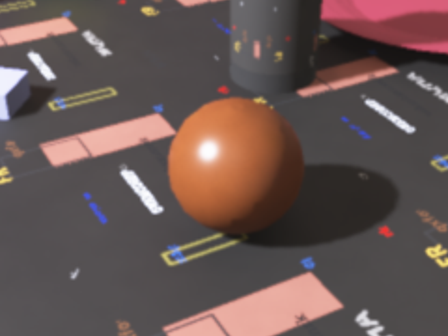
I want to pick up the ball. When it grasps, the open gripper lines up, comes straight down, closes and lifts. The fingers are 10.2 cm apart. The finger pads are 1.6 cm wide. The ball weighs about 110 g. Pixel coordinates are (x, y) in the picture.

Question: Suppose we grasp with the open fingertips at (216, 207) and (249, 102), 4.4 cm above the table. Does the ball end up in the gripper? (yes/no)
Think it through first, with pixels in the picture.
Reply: Way in: clear.
The fingers overlap it by 2.7 cm from their tips.
Width at the pads: 6.8 cm
Once gripped, the pads press on it about 10° from head-on.
Weight: about 110 g
Center of mass: (236, 166), 0.2 cm horizontally from the middle of where it's gripped
The pads can hold that.
Answer: yes
